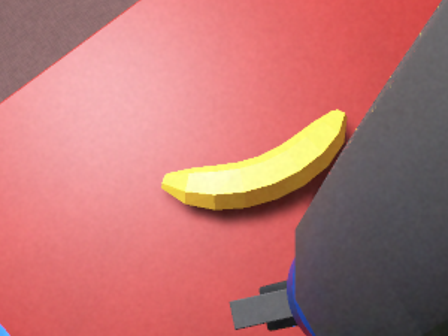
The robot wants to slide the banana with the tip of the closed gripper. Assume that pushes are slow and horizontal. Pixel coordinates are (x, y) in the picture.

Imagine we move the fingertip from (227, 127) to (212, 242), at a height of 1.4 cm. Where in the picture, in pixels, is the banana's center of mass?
(264, 170)

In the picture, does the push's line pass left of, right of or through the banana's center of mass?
Left of it

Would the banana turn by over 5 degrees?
Yes.
